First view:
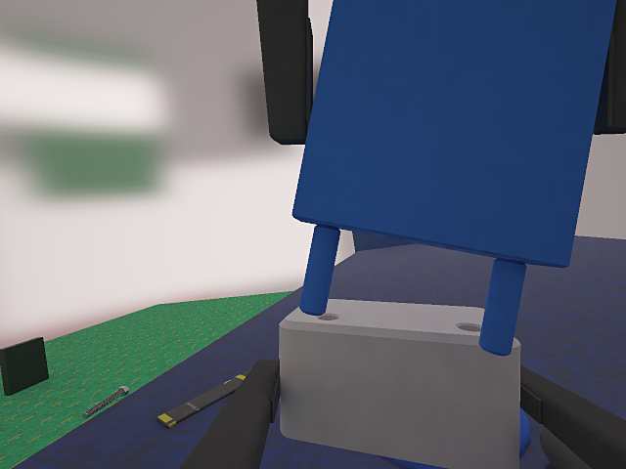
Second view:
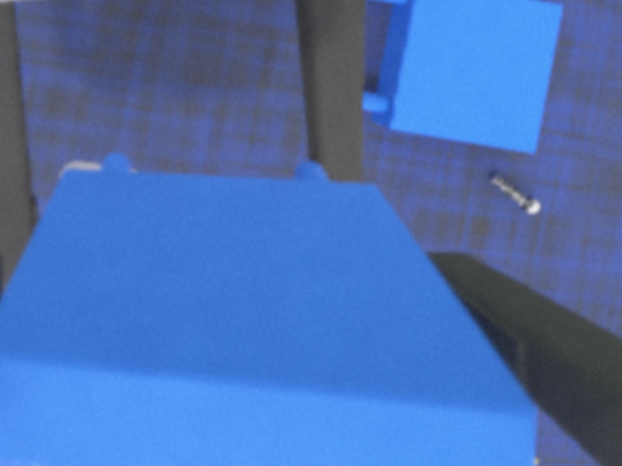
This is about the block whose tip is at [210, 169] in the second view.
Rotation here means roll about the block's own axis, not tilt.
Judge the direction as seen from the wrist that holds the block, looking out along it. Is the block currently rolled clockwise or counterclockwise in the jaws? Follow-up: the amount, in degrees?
0°
